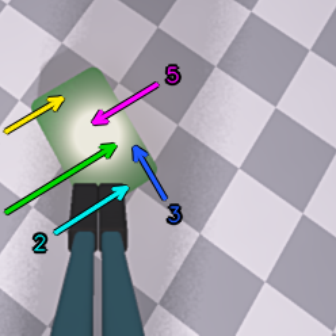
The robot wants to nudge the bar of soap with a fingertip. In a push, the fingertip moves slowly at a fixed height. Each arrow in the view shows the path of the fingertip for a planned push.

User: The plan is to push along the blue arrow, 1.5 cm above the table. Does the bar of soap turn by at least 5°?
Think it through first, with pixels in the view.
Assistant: The push goes from (164, 198) to (135, 148).
In the view, it goes mostly up.
The center of mass is at (93, 137).
The push's line passes right of the center of mass.
Pushing up, right of the center of mass, turns it counterclockwise.
Answer: Yes
